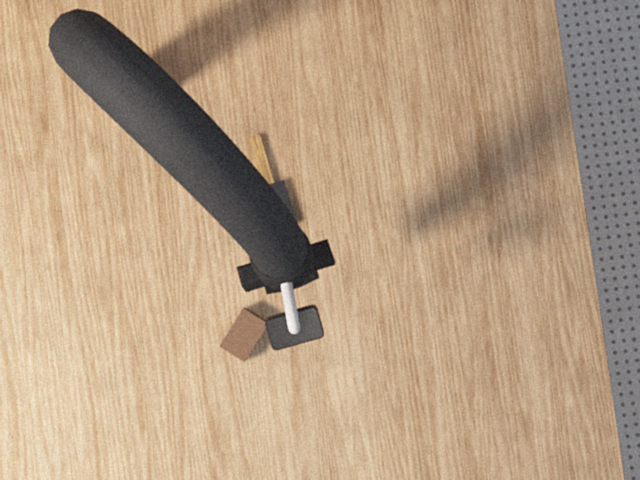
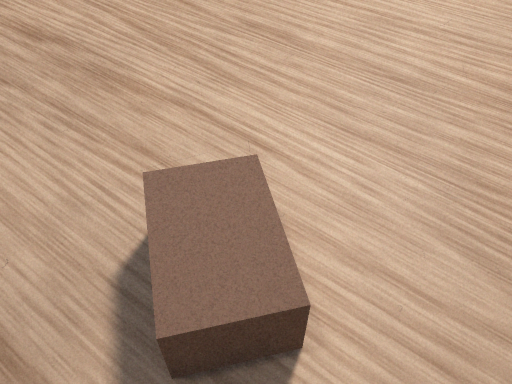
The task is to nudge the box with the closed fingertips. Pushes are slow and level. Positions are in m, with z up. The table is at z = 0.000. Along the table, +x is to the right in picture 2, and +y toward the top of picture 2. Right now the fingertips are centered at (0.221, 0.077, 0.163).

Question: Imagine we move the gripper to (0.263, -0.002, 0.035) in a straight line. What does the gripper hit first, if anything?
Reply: Nothing

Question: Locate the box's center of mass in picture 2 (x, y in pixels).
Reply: (218, 255)
